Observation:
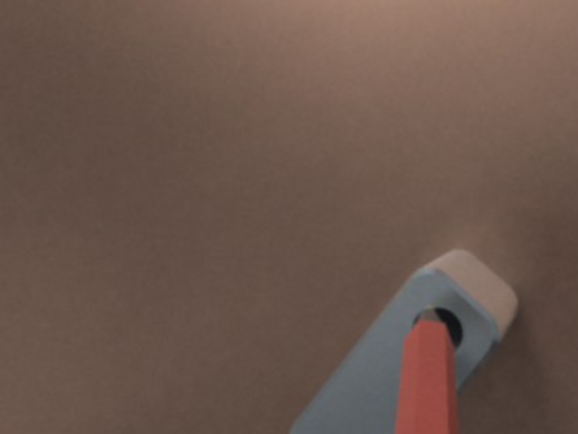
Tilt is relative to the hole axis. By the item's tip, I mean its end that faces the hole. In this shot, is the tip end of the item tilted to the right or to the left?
It's tilted to the left.
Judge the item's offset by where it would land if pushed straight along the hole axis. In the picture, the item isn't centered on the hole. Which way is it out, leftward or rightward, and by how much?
Leftward, 2 mm
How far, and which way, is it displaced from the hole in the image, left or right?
2 mm left
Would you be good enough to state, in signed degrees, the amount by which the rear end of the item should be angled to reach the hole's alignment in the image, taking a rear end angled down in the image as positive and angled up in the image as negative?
-9°
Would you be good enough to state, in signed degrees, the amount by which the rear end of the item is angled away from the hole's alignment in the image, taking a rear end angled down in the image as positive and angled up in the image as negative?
+9°
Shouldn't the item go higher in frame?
No
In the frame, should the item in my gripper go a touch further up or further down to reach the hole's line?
down
